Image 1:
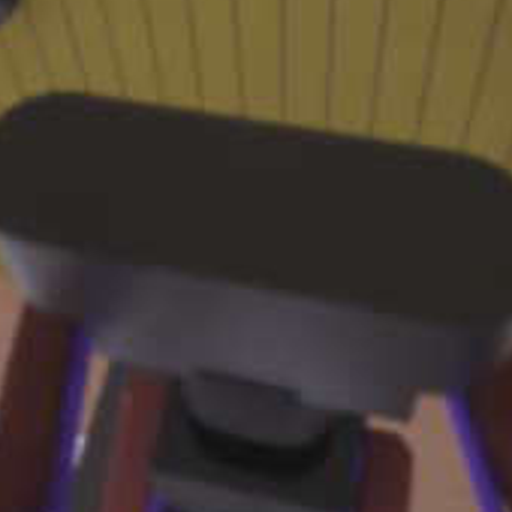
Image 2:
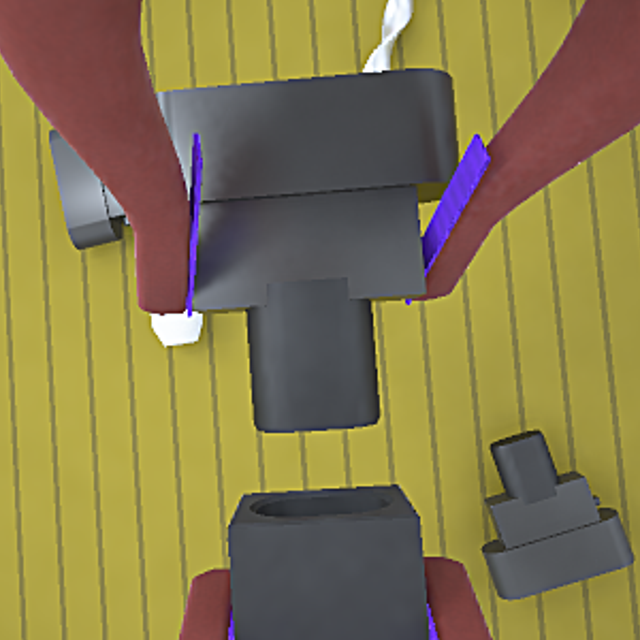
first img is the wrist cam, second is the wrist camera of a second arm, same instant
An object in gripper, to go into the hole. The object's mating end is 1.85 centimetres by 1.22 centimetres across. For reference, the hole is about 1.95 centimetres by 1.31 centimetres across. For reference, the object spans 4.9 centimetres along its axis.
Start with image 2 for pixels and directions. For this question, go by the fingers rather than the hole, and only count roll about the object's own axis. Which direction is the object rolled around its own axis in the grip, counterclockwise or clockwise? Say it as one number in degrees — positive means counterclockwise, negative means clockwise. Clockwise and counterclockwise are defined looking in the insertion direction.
-15
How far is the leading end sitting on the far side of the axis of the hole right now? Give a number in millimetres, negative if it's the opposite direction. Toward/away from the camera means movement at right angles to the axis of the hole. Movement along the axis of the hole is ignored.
0.0
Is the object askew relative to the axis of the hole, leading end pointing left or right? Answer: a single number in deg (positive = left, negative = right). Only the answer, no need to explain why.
0
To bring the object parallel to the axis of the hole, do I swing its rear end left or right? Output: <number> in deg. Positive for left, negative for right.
0
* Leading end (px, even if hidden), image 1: (260, 385)
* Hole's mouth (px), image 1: (260, 412)
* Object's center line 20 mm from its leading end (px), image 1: (254, 324)
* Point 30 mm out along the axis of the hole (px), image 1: (252, 327)
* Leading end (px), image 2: (317, 425)
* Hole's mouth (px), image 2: (321, 502)
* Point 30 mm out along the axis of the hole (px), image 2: (306, 296)
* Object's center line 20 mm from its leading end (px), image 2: (307, 289)
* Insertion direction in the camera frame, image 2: [0.07, 1.00, -0.05]
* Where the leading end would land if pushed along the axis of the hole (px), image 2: (323, 502)
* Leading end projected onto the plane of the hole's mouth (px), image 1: (262, 412)
